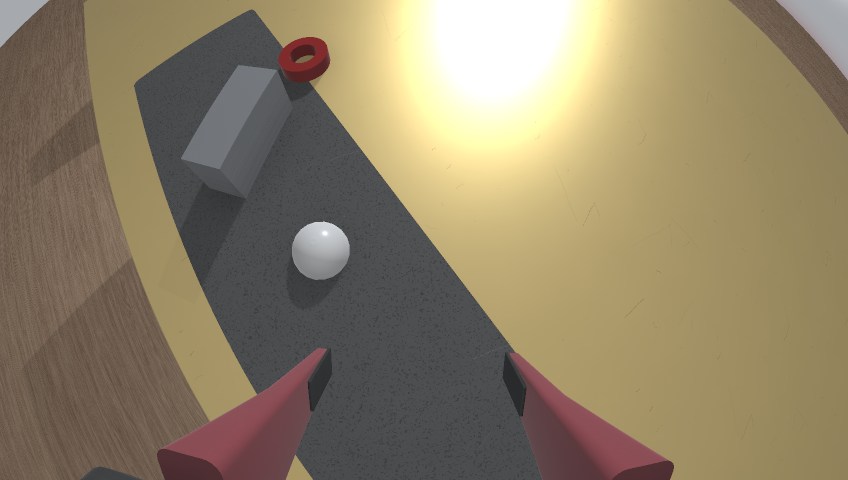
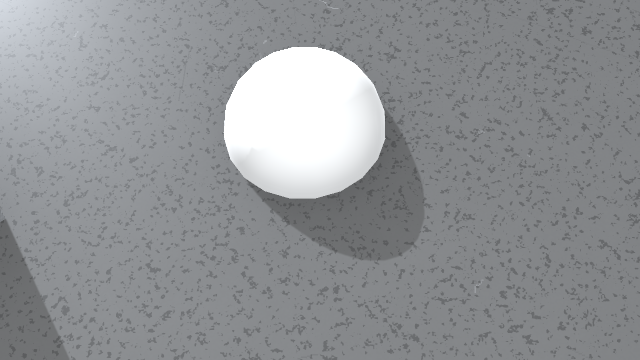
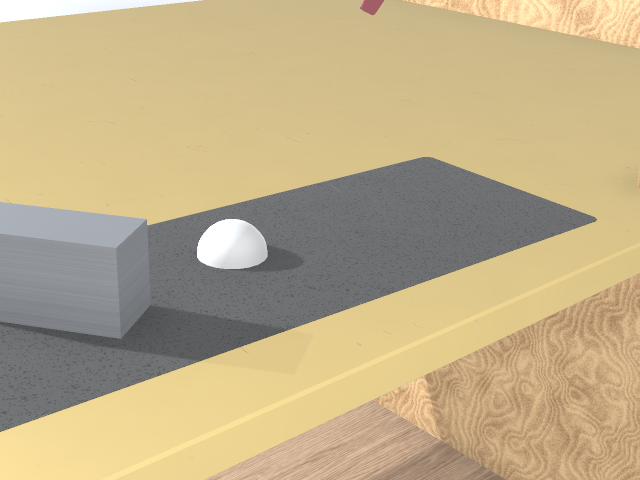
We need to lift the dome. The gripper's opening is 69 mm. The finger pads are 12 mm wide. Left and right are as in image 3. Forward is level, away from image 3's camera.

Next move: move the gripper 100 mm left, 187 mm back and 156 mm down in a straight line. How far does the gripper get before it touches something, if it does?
All the way
